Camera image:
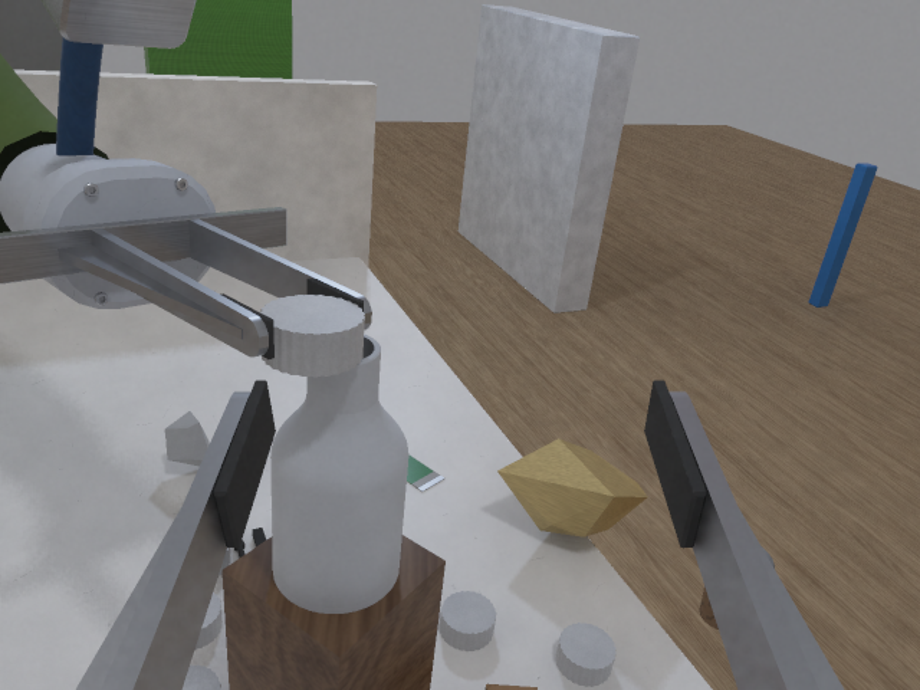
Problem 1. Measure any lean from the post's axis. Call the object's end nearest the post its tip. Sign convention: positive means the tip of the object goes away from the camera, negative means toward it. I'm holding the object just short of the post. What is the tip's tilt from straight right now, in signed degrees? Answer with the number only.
-3
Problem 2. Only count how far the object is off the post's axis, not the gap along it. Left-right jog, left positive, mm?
-9 mm
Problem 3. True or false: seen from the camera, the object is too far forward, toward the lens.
True
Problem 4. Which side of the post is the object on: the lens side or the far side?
the lens side
